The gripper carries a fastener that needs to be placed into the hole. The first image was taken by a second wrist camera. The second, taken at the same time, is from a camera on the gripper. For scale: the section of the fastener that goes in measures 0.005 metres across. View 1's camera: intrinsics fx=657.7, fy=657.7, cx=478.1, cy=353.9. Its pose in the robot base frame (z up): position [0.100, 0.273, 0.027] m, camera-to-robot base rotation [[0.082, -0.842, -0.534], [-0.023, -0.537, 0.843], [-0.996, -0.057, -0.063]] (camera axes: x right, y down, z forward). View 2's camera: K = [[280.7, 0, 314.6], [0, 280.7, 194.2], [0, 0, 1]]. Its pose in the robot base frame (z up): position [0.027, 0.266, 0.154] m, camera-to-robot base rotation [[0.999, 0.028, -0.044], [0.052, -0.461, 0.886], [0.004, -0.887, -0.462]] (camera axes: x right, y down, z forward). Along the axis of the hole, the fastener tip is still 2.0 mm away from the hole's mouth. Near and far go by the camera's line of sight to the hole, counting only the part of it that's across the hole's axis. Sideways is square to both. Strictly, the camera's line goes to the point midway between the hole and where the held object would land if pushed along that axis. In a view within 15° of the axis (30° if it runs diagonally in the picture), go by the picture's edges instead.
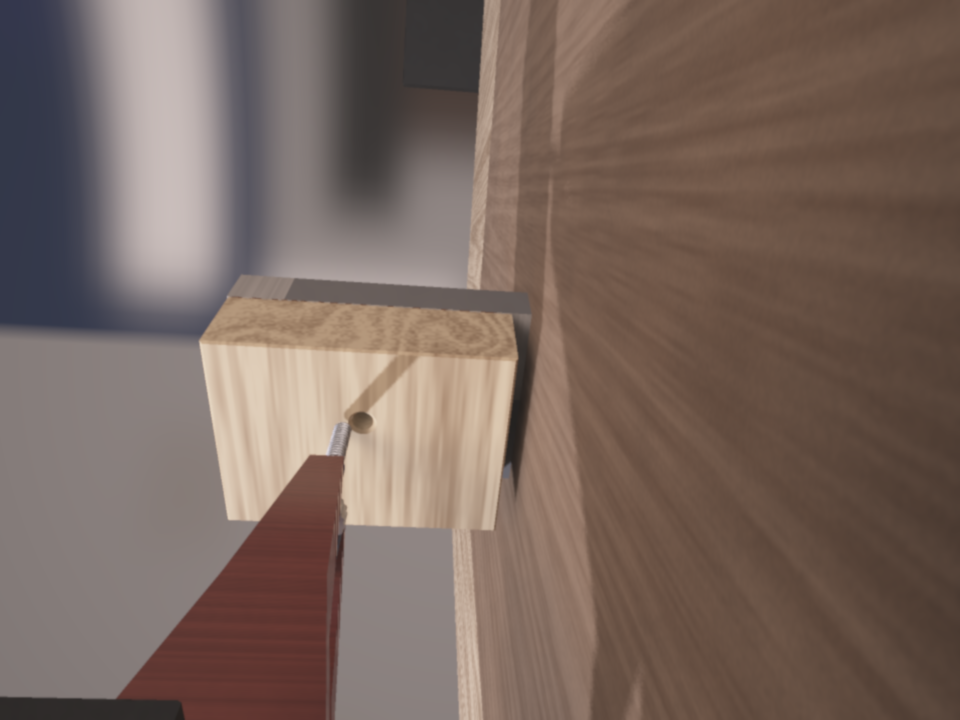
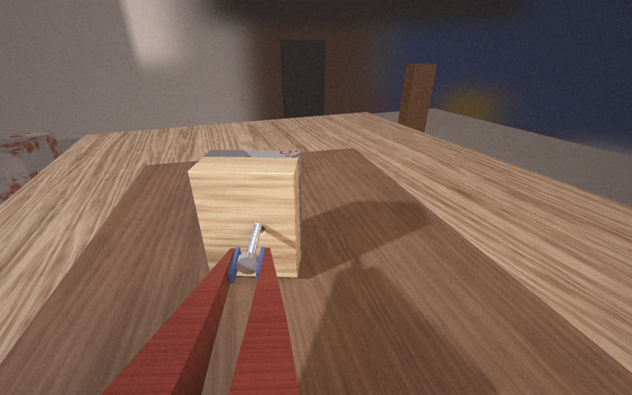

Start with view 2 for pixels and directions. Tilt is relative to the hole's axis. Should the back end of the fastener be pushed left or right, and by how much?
Left, 4°
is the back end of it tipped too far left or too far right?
right
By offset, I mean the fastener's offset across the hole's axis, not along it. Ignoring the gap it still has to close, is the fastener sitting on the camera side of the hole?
Yes
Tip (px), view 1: (343, 428)
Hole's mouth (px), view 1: (362, 422)
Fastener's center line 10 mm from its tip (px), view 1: (337, 450)
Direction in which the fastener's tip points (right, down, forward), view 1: [-0.03, -0.46, 0.89]
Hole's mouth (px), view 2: (260, 230)
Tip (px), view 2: (257, 225)
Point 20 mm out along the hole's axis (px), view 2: (253, 249)
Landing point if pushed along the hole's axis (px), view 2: (258, 224)
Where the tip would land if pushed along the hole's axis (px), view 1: (344, 424)
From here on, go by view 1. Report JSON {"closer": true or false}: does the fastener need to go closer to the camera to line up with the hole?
{"closer": true}
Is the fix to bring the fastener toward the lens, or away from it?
Toward the lens, 1.7 mm.
